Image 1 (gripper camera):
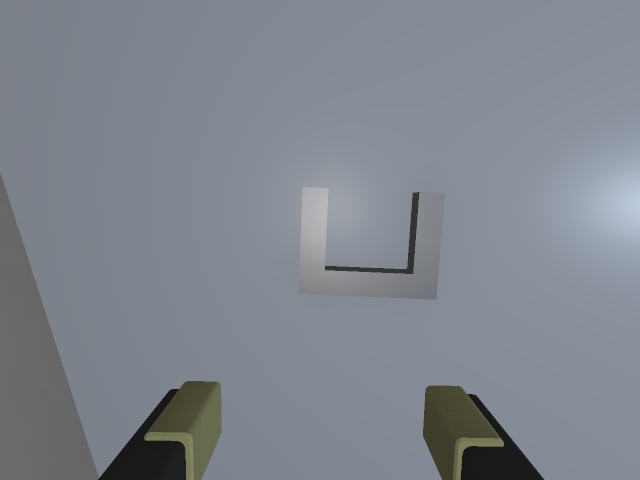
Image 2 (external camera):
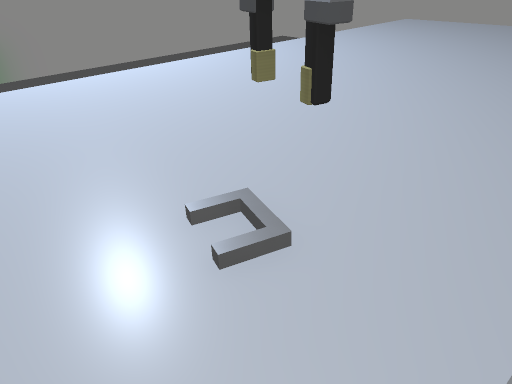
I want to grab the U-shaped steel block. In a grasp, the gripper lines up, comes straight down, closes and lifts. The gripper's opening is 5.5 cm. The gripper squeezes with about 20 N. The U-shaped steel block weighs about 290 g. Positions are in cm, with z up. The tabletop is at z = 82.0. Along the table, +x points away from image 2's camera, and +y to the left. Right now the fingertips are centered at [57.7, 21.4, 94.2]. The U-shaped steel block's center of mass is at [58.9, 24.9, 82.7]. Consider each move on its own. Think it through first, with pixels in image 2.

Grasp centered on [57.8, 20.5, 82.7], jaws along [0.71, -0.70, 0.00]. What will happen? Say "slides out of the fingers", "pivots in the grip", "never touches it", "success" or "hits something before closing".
Open fingertips: [273, 242] and [316, 214]
Their height above the table: 0.7 cm
Way in: a finger hits the U-shaped steel block at [267, 233].
Answer: hits something before closing

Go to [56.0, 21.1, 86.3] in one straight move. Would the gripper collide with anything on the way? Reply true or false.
Path of the gripper's tip: [286, 89] to [291, 202]
Height above the table: 12.2 cm to 4.3 cm
Nothing is in the way.
Answer: false
